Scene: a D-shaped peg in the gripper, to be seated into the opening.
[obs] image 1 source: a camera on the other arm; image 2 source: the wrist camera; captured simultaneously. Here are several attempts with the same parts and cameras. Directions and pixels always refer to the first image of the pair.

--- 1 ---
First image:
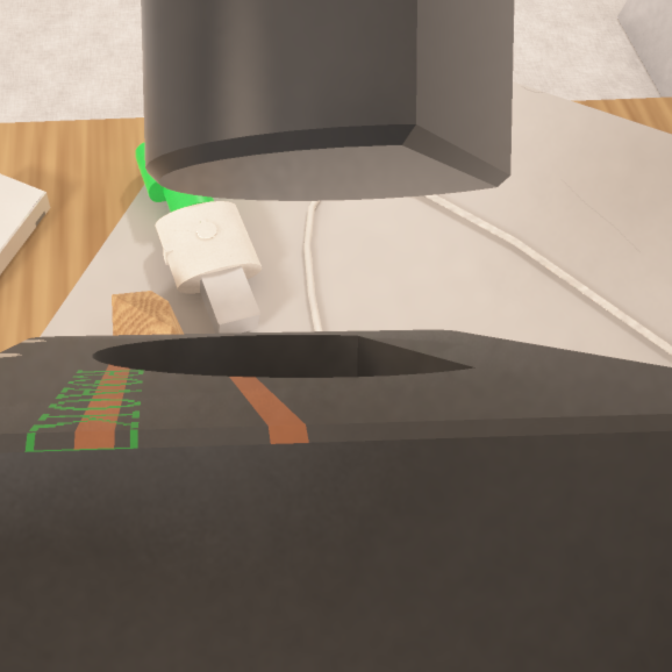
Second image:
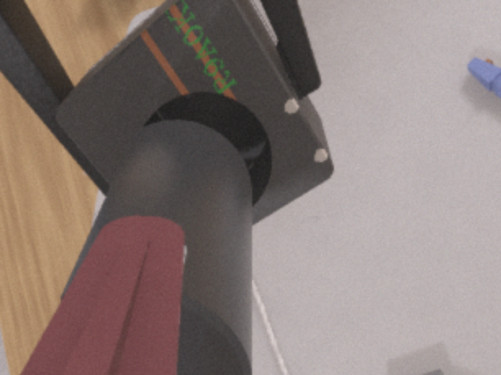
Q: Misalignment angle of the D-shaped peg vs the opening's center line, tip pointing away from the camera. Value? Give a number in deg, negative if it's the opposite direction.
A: 0
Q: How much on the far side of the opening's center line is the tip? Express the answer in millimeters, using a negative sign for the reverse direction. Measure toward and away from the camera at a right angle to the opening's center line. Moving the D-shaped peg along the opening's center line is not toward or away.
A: -1
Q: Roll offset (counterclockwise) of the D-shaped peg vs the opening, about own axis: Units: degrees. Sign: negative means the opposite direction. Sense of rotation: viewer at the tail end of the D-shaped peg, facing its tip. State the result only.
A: -38
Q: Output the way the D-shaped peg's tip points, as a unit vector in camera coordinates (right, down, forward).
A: [0.02, 1.00, 0.09]

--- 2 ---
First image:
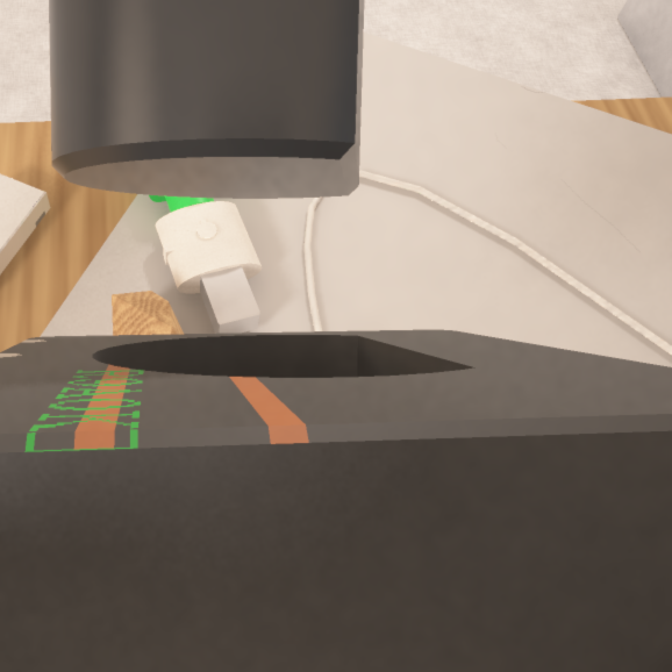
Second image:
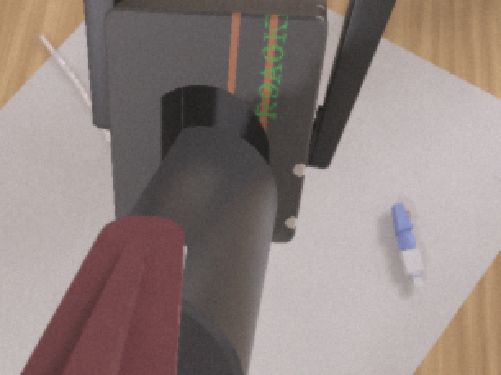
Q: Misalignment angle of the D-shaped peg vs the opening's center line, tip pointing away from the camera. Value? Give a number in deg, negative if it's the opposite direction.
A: 1
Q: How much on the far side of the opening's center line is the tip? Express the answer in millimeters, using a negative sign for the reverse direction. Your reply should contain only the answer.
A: 4
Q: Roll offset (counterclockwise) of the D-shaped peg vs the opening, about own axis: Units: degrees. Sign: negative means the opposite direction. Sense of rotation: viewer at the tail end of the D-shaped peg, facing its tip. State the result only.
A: -17
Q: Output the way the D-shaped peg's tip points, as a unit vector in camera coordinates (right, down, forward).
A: [-0.01, 0.99, 0.11]

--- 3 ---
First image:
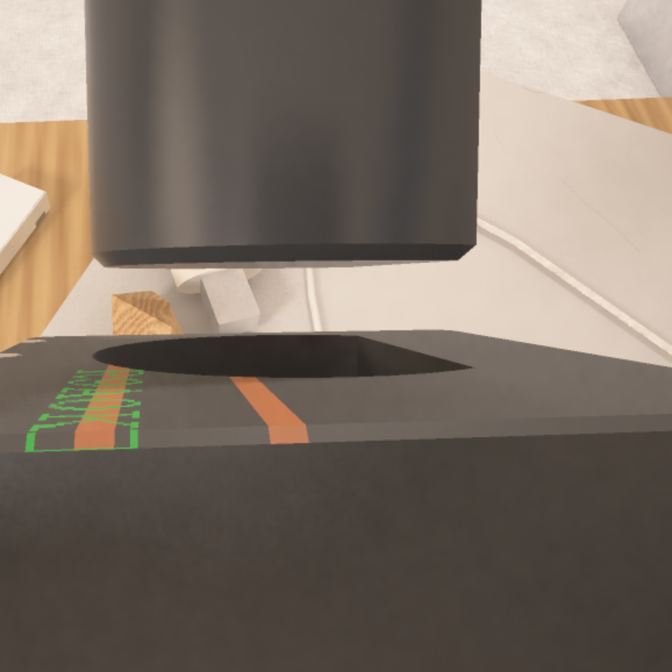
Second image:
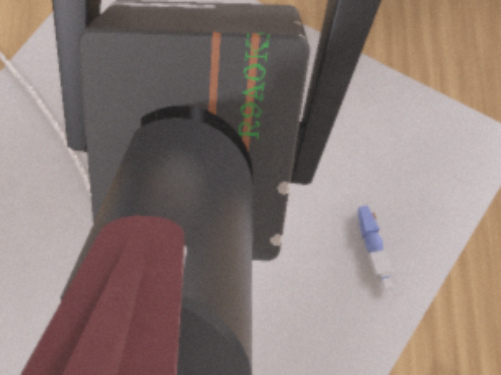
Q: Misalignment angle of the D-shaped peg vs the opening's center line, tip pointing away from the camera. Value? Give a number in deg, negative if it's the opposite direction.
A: 0
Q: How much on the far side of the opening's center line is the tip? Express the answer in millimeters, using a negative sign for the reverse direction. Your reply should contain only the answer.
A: 0
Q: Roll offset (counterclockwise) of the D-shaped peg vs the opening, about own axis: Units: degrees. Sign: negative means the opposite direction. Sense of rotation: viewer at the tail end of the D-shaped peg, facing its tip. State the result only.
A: 0
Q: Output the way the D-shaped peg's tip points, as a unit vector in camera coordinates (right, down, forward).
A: [0.01, 1.00, 0.09]

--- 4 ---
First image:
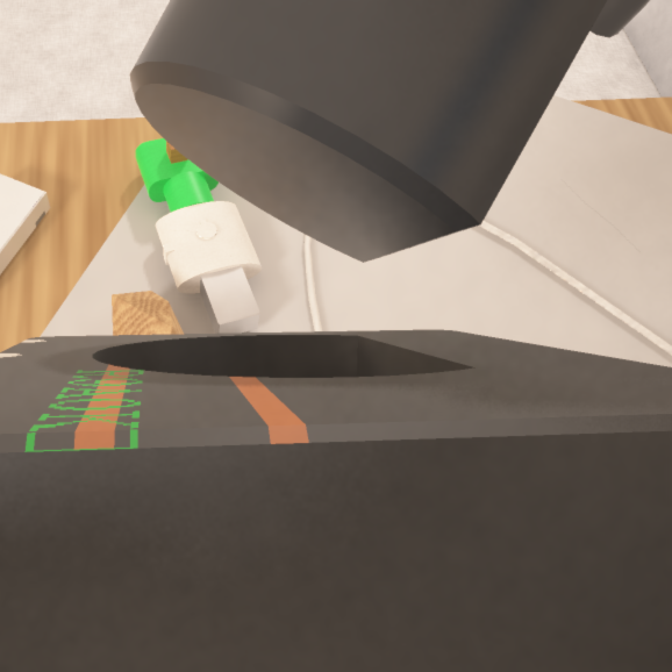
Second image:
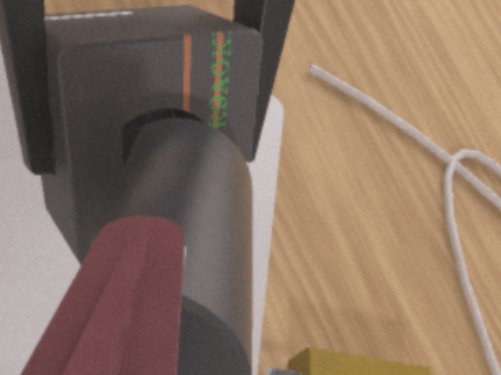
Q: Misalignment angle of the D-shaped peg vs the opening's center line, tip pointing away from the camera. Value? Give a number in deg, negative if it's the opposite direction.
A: -7
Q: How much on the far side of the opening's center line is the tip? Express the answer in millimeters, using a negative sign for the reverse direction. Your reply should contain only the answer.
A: -2
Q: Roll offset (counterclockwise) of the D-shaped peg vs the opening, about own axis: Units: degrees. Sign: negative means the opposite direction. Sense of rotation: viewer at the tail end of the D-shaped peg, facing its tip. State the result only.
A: -5
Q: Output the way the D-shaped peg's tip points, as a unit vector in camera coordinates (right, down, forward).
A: [-0.48, 0.87, 0.03]

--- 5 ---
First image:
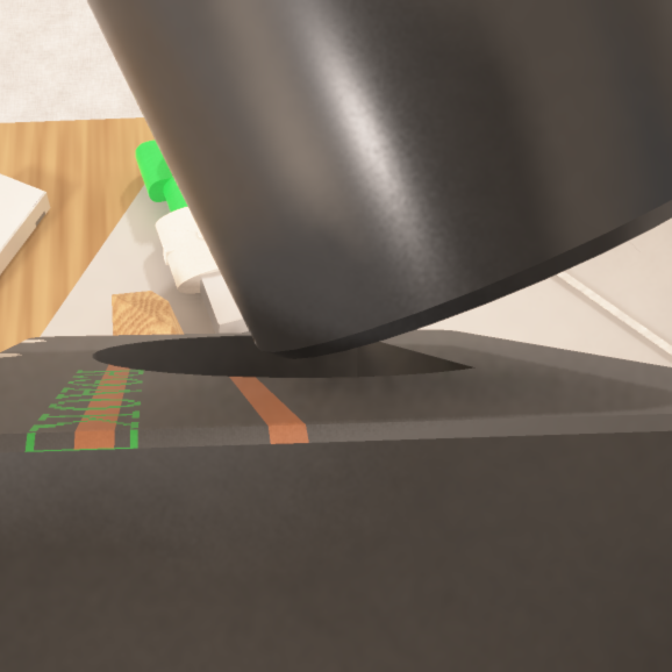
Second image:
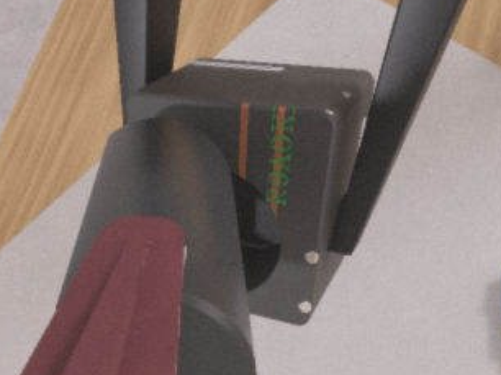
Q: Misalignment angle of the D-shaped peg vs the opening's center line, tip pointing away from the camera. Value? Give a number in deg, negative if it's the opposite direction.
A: 8
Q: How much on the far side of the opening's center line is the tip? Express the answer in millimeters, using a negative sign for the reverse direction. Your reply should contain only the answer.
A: -10
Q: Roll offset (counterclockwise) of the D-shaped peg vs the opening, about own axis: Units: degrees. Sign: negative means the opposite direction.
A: 2
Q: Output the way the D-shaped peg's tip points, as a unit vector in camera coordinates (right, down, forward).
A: [0.44, 0.89, 0.11]
